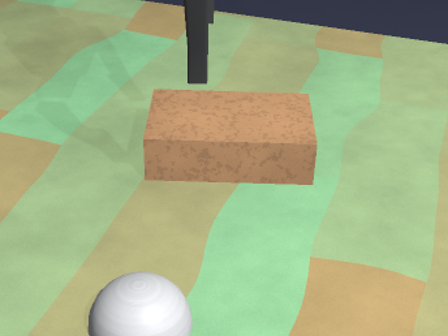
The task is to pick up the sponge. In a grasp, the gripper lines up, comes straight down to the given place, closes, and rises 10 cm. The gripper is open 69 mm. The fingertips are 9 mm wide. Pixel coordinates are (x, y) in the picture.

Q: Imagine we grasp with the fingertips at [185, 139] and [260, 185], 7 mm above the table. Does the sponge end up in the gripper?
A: No.
